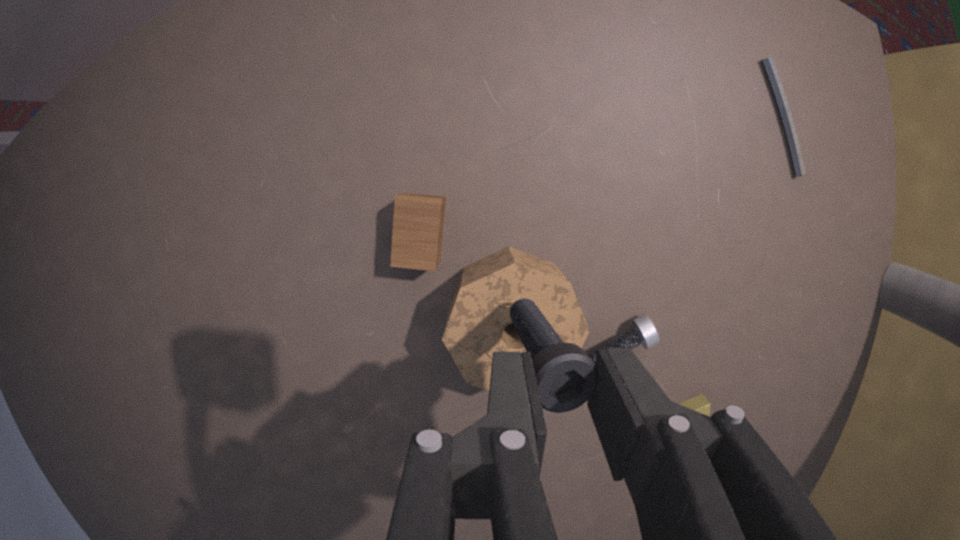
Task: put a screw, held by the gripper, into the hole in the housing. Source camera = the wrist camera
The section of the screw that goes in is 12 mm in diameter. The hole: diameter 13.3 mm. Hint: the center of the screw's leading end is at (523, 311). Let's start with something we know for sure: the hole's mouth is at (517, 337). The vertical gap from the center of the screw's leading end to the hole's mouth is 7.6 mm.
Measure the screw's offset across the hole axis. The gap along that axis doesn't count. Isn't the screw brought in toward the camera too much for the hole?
Yes

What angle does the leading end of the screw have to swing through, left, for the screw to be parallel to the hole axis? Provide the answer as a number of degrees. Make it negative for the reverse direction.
-5

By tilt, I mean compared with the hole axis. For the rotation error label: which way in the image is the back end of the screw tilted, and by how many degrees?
Right, 5°

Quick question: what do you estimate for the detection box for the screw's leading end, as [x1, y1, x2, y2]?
[509, 297, 536, 324]

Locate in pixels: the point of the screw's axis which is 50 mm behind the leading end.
(558, 371)

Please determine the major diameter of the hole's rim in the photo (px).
30 px

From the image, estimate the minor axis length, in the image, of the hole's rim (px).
27 px

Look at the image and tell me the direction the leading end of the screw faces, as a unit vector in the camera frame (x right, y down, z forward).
[-0.09, -0.24, 0.97]

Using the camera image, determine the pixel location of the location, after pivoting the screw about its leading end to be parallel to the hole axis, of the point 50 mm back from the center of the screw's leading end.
(542, 372)

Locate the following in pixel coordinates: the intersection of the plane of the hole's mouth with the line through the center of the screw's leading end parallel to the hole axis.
(521, 305)
